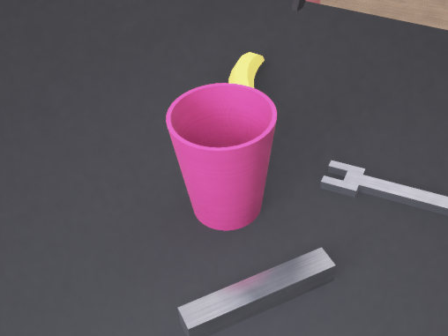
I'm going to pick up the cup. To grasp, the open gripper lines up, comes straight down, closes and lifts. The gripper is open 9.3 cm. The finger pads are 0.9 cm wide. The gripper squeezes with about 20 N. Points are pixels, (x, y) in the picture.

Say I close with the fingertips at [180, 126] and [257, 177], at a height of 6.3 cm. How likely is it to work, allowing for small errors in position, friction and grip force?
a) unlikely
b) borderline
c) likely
b
